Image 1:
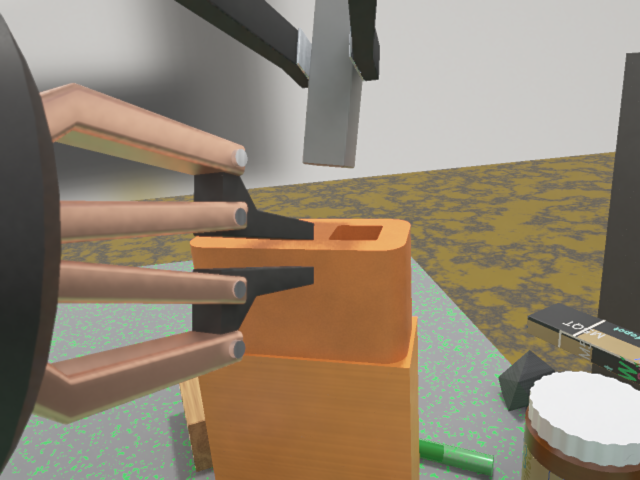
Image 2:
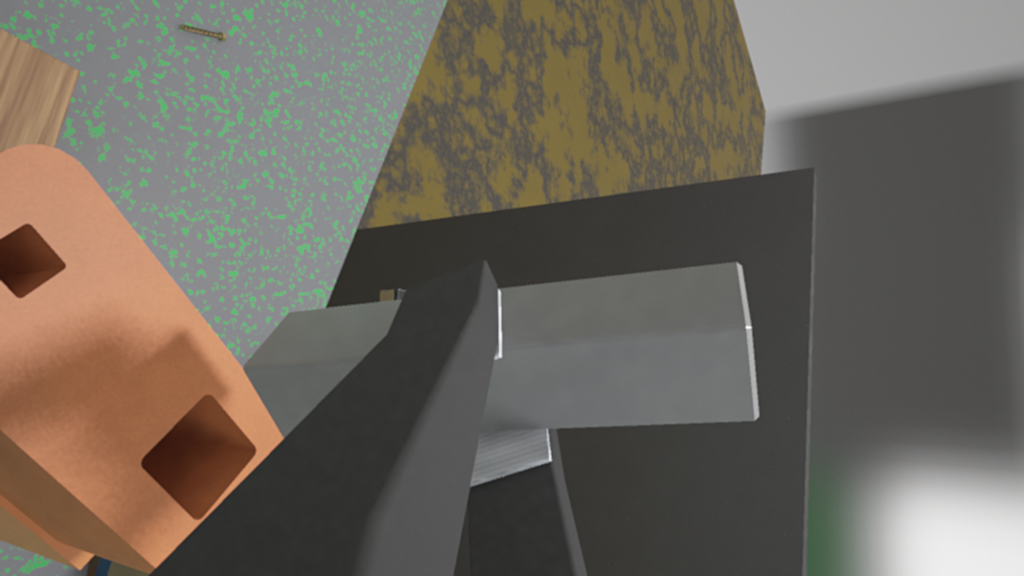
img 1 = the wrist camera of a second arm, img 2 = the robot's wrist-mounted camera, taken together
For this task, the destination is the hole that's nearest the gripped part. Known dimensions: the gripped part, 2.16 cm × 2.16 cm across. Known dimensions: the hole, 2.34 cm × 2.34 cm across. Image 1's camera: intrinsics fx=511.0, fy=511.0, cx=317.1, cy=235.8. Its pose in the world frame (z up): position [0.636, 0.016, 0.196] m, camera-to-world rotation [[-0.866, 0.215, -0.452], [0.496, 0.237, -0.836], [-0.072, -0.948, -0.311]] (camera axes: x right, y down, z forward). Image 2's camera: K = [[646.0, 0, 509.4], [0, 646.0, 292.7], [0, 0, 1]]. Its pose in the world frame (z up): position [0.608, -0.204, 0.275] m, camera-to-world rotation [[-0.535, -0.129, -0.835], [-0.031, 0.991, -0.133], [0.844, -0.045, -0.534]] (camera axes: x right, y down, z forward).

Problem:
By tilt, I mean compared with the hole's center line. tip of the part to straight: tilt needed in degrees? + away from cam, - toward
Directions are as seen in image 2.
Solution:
+13°
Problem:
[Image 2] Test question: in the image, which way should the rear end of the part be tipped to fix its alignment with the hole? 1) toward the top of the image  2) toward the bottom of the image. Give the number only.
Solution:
2
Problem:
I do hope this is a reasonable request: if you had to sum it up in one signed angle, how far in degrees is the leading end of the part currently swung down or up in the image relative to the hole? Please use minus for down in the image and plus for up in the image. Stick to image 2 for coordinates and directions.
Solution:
-7°
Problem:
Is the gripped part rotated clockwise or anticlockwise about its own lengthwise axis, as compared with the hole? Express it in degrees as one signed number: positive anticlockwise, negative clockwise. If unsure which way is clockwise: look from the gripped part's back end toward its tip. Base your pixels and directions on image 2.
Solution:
-4
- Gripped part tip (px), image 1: [328, 166]
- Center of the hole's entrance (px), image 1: [356, 232]
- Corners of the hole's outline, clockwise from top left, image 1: [338, 225], [383, 225], [376, 240], [327, 240]
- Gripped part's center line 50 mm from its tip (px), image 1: [337, 63]
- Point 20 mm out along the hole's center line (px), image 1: [354, 192]
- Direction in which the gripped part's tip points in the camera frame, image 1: [-0.08, 0.99, 0.12]
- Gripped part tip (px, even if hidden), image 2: [285, 374]
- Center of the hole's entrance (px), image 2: [203, 456]
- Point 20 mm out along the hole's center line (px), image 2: [252, 463]
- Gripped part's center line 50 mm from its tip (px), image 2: [484, 359]
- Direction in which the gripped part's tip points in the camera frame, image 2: [-0.94, 0.10, 0.31]
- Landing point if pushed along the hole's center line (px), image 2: [209, 371]
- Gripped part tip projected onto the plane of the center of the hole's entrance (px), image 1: [332, 223]
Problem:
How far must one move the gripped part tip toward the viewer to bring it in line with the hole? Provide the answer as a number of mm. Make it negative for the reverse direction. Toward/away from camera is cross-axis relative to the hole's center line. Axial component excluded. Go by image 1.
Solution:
18.0
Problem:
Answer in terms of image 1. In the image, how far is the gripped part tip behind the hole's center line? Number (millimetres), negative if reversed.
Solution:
18.0
